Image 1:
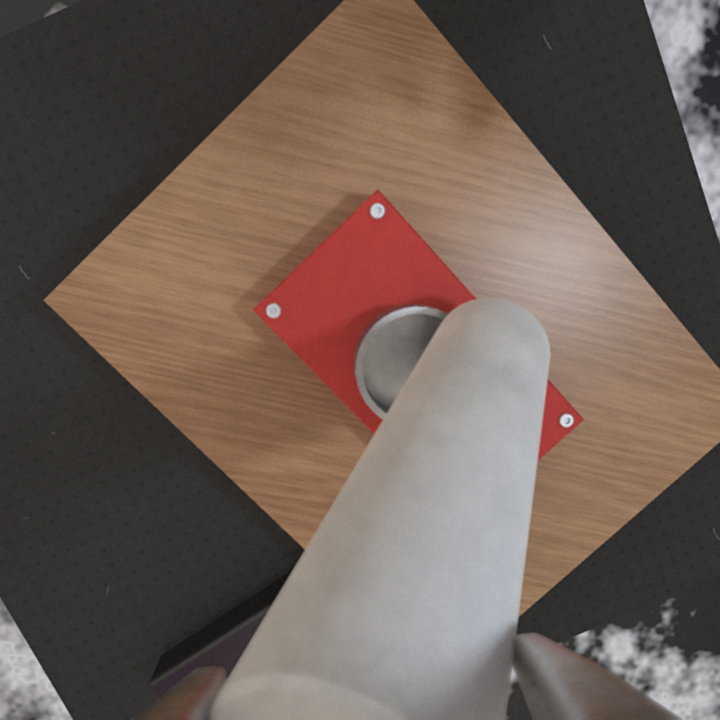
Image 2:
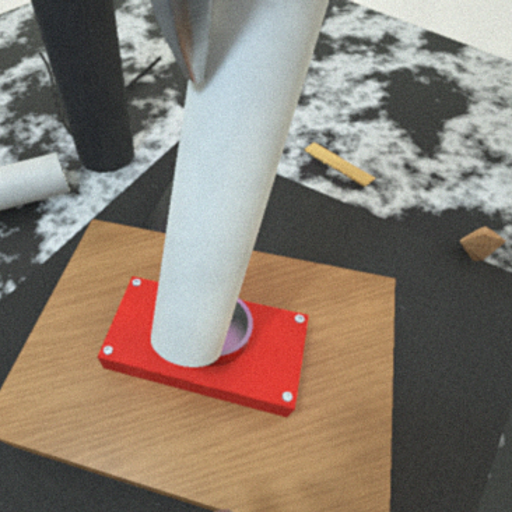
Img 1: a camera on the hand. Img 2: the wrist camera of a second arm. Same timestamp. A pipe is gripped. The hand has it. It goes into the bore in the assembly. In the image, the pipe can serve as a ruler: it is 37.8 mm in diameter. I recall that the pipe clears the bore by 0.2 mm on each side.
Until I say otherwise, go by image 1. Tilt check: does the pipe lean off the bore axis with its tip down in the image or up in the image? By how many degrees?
Up, 15.4°
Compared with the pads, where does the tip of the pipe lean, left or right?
Right
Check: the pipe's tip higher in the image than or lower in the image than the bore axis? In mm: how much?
Higher, 6.9 mm
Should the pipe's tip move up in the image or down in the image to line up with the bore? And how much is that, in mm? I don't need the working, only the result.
Down, 6.9 mm
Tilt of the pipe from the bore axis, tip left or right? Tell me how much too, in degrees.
Right, 22.1°
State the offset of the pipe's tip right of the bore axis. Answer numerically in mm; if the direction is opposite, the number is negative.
22.8
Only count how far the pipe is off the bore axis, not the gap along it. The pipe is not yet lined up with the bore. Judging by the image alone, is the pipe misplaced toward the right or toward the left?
Toward the right
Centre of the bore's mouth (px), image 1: (417, 368)
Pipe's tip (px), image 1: (490, 352)
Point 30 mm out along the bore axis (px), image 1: (432, 386)
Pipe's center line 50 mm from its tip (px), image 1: (463, 428)
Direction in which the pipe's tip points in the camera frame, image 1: [0.33, -0.41, 0.85]
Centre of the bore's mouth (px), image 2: (214, 321)
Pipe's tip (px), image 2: (186, 342)
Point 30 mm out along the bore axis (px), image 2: (218, 291)
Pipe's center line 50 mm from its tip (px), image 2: (205, 255)
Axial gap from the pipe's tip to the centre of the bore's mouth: 8.9 mm
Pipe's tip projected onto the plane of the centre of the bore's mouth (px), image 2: (186, 349)
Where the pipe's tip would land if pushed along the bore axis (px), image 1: (483, 348)
